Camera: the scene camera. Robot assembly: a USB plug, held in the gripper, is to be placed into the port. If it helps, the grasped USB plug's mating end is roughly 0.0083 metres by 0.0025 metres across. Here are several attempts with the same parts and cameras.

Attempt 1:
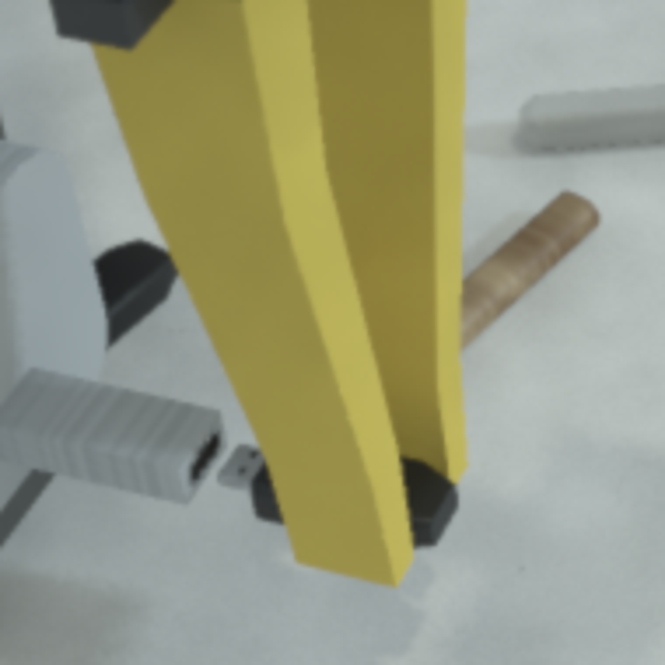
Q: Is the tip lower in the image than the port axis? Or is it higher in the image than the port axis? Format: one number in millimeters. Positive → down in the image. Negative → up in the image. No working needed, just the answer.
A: 0
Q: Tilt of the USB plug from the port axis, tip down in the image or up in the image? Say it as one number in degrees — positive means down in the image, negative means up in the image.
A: 0
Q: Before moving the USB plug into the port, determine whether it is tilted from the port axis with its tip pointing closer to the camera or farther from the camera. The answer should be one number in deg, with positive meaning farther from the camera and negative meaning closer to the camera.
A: 0
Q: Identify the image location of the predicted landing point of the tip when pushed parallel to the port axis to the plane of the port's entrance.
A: (203, 457)
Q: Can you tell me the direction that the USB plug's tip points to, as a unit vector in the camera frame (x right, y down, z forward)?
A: [-0.94, -0.21, 0.26]

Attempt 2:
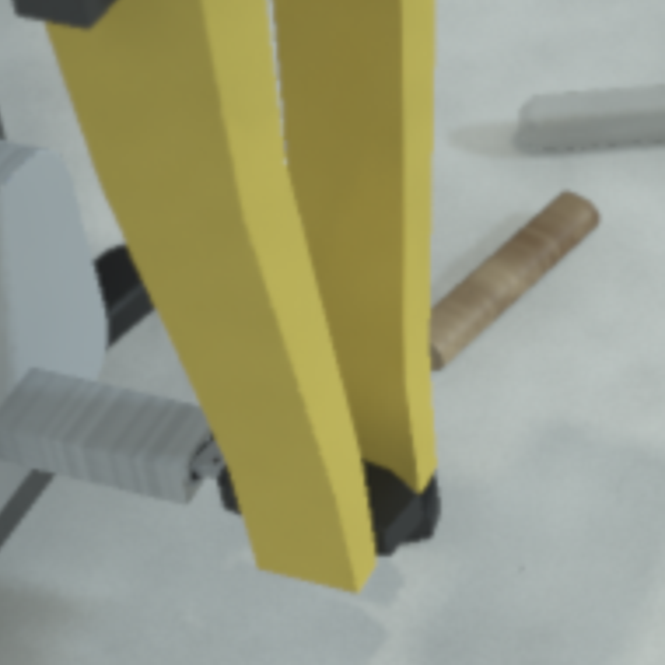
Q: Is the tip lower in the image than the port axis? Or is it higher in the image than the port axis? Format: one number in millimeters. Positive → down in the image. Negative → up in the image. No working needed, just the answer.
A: -1
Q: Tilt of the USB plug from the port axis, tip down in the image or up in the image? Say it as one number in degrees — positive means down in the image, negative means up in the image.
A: -6
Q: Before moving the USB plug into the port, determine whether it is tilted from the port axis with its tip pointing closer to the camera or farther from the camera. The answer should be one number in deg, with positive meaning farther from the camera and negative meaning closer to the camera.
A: 6
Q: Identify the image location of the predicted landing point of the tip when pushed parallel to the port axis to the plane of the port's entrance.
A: (202, 451)
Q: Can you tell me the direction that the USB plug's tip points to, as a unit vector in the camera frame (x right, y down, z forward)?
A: [-0.88, -0.29, 0.37]

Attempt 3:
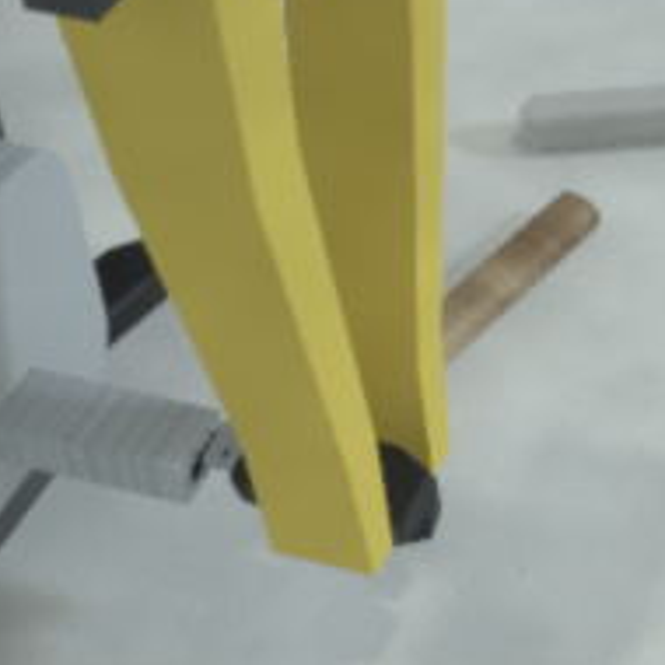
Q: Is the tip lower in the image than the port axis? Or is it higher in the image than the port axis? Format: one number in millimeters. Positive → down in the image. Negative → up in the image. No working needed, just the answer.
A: -3
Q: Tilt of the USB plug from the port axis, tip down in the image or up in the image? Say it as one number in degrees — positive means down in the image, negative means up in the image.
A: -4
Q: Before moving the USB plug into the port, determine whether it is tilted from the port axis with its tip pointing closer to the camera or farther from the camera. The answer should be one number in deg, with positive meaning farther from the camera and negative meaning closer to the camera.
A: 5
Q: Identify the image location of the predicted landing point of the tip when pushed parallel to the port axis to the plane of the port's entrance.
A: (200, 437)
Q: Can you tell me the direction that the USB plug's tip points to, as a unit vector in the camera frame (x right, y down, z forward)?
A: [-0.90, -0.25, 0.34]
